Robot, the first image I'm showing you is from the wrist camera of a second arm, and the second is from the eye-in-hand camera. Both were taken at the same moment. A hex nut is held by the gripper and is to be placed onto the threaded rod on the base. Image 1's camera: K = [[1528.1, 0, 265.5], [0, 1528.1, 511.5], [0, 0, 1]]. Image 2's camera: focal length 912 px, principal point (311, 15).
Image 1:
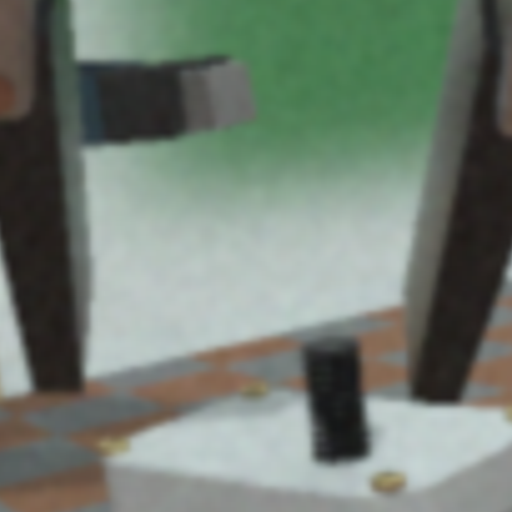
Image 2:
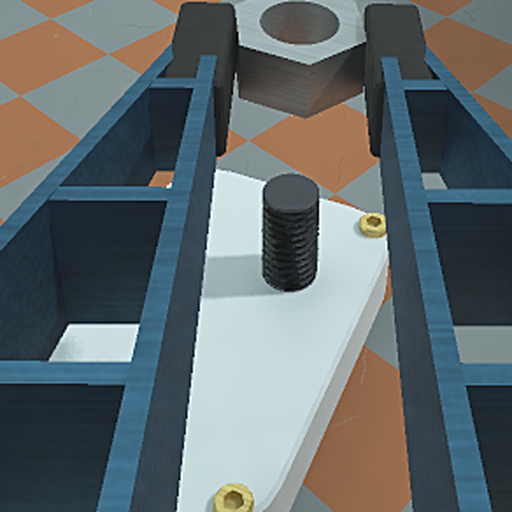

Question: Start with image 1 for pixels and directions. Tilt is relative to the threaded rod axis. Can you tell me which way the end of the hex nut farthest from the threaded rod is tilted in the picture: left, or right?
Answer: Left
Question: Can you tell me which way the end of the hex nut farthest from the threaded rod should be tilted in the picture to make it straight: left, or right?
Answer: Right
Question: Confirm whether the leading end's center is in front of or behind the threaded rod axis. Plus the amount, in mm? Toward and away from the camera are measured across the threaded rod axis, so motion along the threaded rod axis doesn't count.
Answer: Behind, 5.9 mm
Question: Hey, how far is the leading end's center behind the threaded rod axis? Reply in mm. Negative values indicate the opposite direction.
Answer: 5.9
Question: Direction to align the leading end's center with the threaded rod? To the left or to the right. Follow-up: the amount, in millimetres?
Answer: Right, 19.3 mm
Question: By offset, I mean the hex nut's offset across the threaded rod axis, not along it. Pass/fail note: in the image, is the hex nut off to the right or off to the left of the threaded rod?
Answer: Off to the left
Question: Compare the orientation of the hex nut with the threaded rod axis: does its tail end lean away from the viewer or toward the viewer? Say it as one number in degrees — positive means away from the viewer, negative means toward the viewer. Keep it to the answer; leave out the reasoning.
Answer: -1
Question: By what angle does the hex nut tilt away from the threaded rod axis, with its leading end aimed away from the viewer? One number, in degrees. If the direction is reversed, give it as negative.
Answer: 1
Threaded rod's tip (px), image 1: (329, 342)
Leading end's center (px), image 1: (198, 129)
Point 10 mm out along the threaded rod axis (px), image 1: (323, 290)
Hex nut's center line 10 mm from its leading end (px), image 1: (188, 73)
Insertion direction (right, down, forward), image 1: [0.12, 0.94, 0.31]
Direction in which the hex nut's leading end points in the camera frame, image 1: [0.18, 0.93, 0.32]
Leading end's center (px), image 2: (297, 75)
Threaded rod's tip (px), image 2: (290, 191)
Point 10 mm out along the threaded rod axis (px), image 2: (291, 151)
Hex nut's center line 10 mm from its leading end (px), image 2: (299, 23)
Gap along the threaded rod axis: 41.3 mm
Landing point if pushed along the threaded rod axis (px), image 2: (293, 265)
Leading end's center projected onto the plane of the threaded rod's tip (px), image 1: (227, 349)
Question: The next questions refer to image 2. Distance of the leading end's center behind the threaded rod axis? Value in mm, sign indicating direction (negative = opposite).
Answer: -20.2
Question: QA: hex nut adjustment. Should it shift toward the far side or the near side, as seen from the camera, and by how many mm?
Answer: Far side, 20.2 mm
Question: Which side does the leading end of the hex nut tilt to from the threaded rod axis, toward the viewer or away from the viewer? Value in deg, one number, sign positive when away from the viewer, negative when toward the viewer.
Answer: 3
